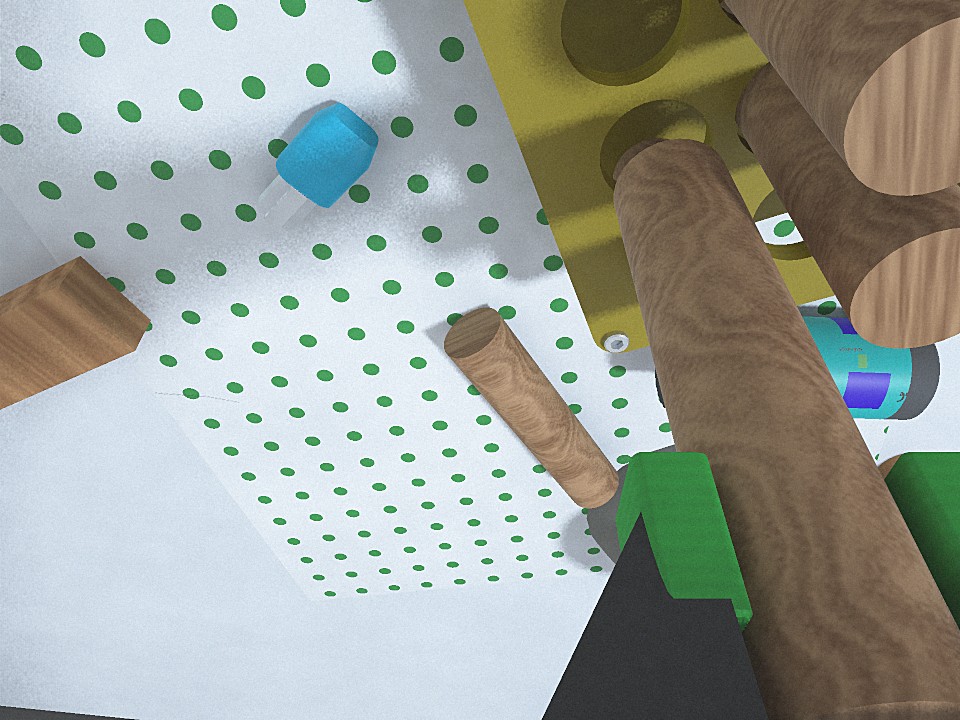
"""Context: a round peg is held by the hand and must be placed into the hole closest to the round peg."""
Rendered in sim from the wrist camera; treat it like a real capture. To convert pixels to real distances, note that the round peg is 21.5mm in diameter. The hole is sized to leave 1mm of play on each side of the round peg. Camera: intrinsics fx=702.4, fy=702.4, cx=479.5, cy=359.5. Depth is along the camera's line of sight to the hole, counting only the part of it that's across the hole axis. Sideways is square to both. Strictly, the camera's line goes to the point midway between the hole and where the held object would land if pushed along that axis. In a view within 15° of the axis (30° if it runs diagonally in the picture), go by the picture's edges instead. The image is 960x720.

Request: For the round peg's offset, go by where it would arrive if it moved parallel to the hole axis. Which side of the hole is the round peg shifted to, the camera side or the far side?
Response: The camera side, 1.7 mm.
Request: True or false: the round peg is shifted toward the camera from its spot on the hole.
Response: True
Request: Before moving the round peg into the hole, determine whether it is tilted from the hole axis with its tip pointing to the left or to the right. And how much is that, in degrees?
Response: 0°
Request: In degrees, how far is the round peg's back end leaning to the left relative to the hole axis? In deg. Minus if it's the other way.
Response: 0
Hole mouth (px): (655, 153)
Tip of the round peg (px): (670, 191)
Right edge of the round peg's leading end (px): (726, 168)
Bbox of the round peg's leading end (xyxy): [614, 138, 728, 238]
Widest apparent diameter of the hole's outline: 118 px
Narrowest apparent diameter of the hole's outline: 97 px
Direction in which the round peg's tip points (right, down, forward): [0.00, -0.70, 0.72]
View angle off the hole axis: 31°
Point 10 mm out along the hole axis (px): (664, 178)
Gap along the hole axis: 17.7 mm
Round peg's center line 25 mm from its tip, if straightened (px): (699, 271)
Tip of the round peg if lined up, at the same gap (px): (672, 198)
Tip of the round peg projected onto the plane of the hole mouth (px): (653, 146)
